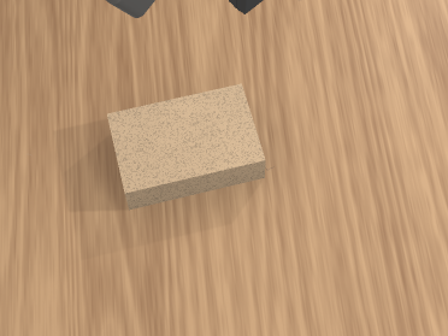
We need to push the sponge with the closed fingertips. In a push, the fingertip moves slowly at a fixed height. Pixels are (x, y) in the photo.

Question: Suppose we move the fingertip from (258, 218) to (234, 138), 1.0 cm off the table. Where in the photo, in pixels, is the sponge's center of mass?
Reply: (186, 146)

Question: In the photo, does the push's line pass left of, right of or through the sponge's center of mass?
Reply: Right of it

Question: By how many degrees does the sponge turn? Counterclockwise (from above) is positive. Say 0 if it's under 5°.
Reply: 30
